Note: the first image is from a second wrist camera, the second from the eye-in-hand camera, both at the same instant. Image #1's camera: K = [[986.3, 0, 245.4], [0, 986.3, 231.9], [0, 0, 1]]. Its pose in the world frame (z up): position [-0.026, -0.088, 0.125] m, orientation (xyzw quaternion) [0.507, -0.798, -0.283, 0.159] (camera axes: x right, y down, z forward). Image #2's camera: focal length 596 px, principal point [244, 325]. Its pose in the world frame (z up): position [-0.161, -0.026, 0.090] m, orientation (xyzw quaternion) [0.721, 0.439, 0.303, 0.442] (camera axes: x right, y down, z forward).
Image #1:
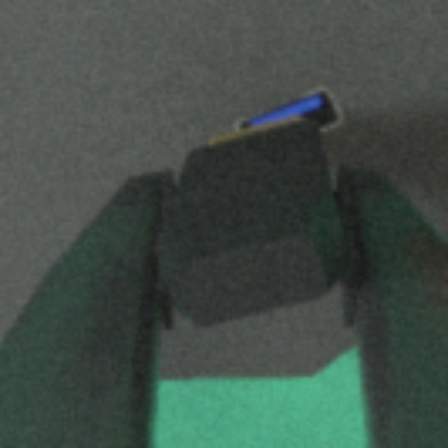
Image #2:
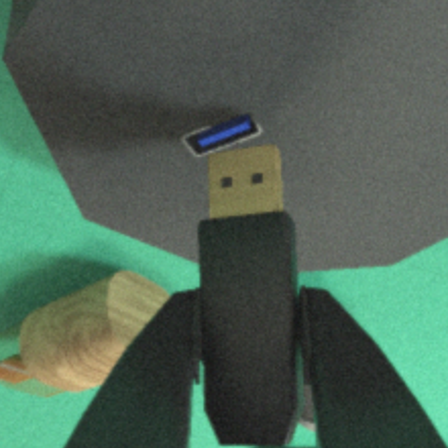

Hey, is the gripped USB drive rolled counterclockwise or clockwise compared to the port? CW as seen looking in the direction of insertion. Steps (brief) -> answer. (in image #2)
Across its tip, its midline runs from [210, 157] to [277, 147]
Matched to the port, that would run from [213, 159] to [276, 145]
So it's rolled about 9° clockwise
=> Clockwise
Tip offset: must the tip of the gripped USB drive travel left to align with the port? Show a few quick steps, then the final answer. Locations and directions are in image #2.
Tip at [243, 152], port at [221, 134]
Gap along the axis ≈ 4.4 mm
Pushed straight in, it lands at [242, 133]
Its miss has a component of 21.1 px right
Scale that way ≈ 5.68 px/mm
Offset = 21.1 / 5.68 = 3.7 mm
=> Yes
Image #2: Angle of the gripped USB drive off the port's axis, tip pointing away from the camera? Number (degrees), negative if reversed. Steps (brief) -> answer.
If it were straight, the gripped USB drive would be seen about 49° from end-on
It's seen about 68° from end-on
Its rear end leans 68 - 49 = 19° away from the camera, so its tip points toward the camera
=> -19
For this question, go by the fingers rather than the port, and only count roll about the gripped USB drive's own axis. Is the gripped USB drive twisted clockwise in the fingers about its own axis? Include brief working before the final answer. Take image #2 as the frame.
Across its tip, its midline runs from [210, 157] to [277, 147]
Square in the fingers, that would run from [209, 154] to [278, 151]
So it's rolled about 15° counterclockwise
=> No
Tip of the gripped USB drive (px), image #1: [259, 142]
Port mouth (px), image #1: [288, 122]
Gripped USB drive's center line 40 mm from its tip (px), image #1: [253, 242]
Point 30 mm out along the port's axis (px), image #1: [288, 269]
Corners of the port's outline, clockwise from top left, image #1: [236, 124], [325, 88], [341, 120], [253, 154]
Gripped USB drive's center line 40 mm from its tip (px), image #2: [253, 385]
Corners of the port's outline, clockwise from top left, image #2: [182, 138], [247, 112], [260, 131], [197, 155]
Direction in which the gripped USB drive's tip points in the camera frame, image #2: [-0.04, -0.99, 0.09]
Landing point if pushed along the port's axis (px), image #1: [260, 123]
